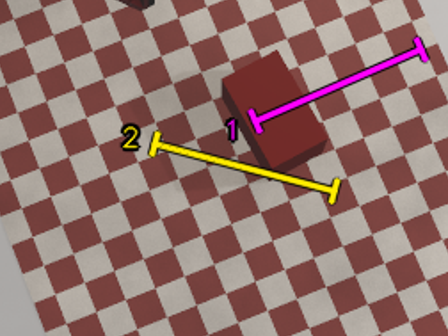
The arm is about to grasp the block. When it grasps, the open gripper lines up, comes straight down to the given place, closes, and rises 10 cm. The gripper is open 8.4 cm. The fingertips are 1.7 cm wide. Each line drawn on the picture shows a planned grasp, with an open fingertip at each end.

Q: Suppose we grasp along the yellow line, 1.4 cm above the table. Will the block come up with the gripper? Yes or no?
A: No
